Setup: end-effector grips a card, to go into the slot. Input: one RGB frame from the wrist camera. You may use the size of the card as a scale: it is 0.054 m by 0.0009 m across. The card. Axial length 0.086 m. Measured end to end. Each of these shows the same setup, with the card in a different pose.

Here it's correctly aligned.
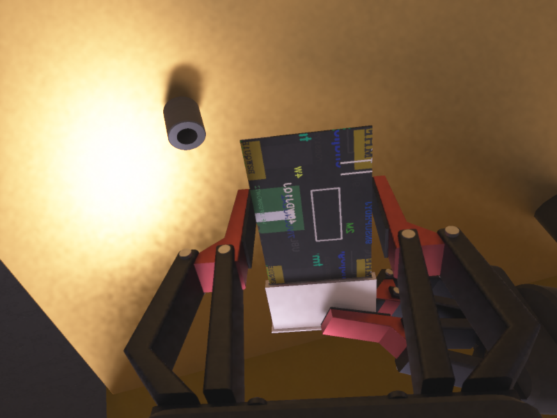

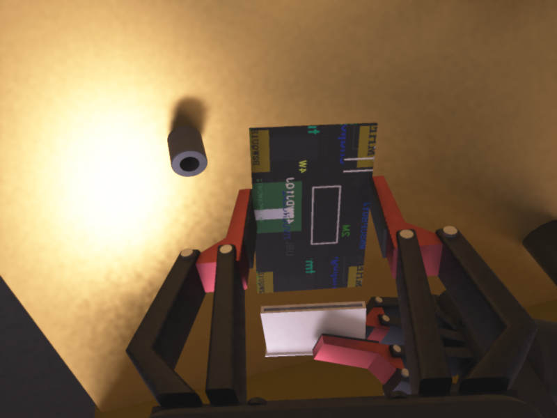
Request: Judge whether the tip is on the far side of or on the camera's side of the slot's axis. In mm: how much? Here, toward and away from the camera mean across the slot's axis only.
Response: Camera's side, 8 mm

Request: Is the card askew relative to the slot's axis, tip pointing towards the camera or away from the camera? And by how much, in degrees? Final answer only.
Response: Towards, 7 degrees
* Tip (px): [309, 289]

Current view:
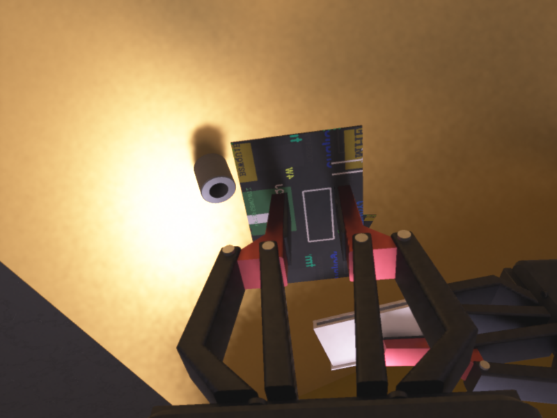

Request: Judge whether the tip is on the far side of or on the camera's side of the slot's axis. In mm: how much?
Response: Far side, 15 mm

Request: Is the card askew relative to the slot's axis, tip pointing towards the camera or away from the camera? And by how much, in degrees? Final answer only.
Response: Away, 5 degrees
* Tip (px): [312, 280]

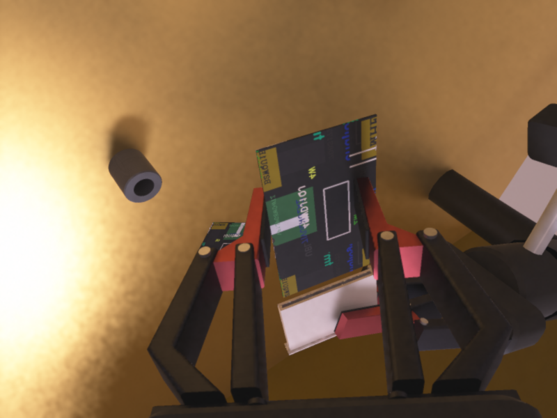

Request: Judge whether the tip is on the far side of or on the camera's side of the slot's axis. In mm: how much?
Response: Camera's side, 6 mm

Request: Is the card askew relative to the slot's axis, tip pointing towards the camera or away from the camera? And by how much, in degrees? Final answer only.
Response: Away, 2 degrees
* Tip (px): [329, 279]

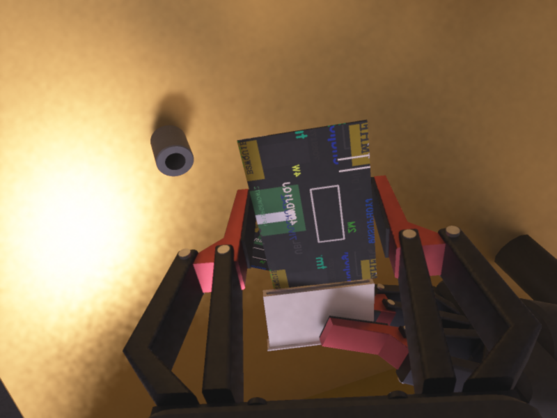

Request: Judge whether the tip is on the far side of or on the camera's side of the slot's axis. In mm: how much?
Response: 0 mm

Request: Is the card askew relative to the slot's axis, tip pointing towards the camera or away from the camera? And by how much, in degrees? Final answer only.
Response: Away, 6 degrees
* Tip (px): [324, 283]

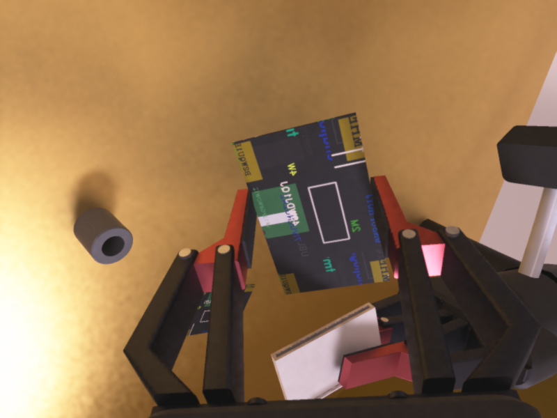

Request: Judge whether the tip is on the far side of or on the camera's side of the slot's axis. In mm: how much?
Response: Far side, 11 mm

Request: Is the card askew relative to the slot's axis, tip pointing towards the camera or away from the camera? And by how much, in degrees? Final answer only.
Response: Away, 1 degree
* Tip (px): [335, 287]

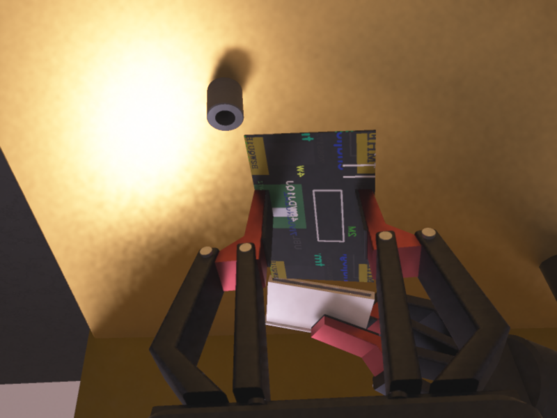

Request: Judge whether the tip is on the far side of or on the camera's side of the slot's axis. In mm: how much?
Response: Camera's side, 3 mm
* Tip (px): [321, 279]
